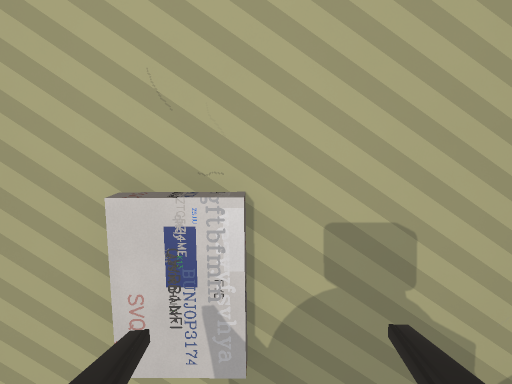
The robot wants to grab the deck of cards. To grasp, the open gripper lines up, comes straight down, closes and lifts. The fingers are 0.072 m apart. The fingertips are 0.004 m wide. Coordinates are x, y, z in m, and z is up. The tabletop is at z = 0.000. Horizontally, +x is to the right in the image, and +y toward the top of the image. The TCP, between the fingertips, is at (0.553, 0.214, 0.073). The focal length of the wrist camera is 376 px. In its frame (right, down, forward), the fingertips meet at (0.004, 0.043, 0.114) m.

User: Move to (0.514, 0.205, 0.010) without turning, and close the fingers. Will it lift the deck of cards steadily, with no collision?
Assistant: Yes.

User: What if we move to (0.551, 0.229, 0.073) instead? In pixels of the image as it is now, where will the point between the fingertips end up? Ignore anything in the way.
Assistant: (260, 284)

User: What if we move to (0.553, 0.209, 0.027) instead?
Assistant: (266, 287)

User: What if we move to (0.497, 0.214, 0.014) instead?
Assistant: (144, 266)
